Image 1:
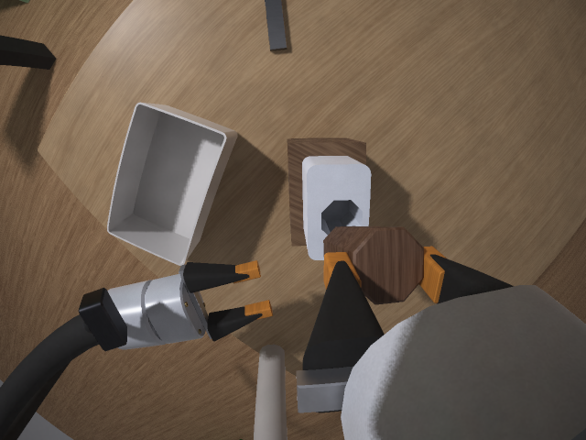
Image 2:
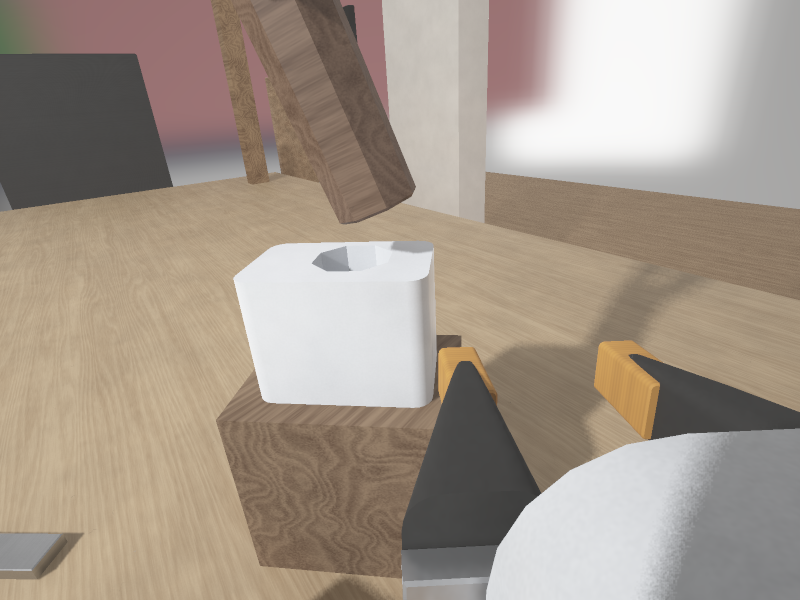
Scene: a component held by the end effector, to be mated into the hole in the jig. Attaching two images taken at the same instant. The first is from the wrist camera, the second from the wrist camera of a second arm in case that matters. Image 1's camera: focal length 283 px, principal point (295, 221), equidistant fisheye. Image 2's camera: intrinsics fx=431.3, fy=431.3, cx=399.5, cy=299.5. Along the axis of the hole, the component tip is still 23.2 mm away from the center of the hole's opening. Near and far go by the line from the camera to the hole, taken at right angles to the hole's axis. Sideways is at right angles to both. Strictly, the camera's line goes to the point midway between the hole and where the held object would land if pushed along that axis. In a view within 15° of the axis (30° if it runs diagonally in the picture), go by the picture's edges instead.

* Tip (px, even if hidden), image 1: (344, 248)
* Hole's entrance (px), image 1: (342, 220)
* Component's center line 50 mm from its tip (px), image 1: (360, 254)
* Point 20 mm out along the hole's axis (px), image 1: (347, 228)
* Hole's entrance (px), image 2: (352, 257)
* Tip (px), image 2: (379, 207)
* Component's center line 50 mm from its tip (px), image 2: (326, 89)
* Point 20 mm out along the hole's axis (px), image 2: (347, 214)
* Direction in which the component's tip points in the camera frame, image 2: [0.40, 0.85, 0.34]
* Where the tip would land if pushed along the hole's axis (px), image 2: (383, 258)
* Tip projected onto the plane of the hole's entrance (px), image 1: (339, 236)
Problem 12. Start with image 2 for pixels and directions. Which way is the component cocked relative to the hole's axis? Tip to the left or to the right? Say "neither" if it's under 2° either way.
Right
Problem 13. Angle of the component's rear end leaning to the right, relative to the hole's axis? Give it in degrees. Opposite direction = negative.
-20
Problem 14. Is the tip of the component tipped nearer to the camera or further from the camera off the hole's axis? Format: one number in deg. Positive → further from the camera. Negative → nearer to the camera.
-5
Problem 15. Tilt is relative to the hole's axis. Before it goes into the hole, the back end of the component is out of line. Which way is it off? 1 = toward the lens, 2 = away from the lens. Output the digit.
2
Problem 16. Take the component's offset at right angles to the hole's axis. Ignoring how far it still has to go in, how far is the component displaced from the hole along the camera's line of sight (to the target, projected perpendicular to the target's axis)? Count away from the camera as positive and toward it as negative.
-5.2 mm
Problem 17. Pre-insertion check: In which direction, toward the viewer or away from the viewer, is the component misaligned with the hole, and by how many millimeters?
Toward the viewer, 5.2 mm
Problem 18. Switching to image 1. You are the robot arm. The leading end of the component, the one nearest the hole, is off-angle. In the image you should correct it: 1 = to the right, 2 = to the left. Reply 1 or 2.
1
